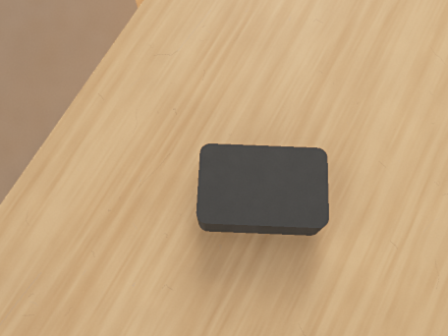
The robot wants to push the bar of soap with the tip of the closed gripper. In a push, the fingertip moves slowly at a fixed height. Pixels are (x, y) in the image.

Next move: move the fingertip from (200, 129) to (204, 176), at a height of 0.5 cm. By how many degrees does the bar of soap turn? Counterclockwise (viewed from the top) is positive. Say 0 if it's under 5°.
19

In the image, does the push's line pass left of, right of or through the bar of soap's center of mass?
Left of it

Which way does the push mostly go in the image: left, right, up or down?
down
